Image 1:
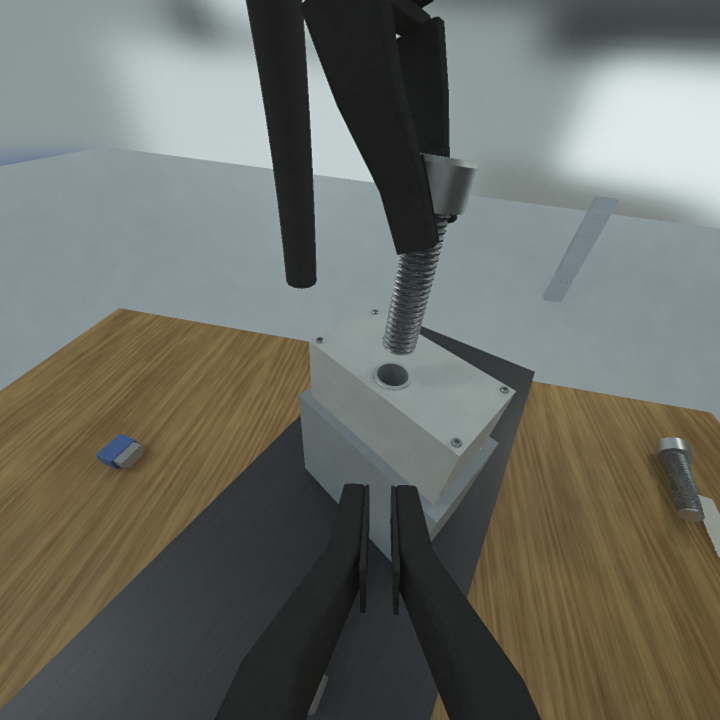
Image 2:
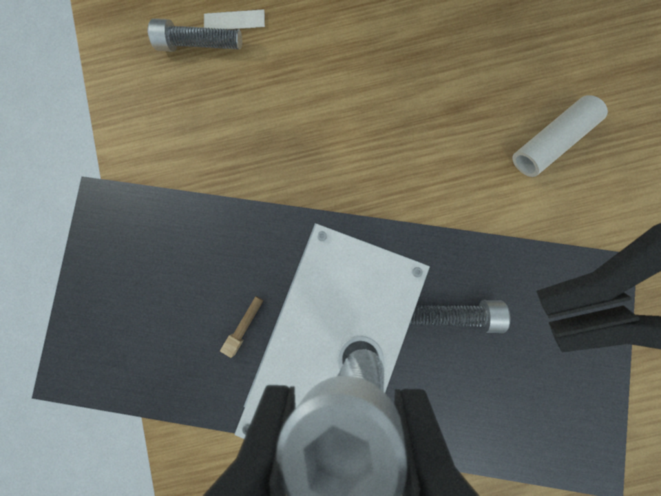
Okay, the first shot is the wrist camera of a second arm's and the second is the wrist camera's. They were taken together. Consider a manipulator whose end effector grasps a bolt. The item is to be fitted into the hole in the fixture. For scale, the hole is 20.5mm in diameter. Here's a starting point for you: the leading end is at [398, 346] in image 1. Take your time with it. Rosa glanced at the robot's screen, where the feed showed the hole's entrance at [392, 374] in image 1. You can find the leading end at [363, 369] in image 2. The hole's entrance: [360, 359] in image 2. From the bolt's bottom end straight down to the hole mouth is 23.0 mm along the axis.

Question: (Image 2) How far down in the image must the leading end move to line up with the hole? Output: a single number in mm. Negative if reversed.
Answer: 0.1
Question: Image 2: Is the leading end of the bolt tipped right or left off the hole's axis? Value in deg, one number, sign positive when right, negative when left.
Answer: 7
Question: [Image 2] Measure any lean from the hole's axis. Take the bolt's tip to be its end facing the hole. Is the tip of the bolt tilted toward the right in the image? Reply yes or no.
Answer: yes
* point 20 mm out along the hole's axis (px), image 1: [397, 350]
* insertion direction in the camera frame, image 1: [-0.08, 0.74, 0.67]
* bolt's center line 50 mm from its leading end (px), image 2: [355, 402]
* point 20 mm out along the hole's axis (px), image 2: [363, 368]
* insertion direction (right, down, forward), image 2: [0.03, 0.11, 0.99]
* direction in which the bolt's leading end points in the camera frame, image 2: [0.16, 0.11, 0.98]
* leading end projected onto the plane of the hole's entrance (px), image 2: [360, 359]
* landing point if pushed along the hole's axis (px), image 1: [392, 374]
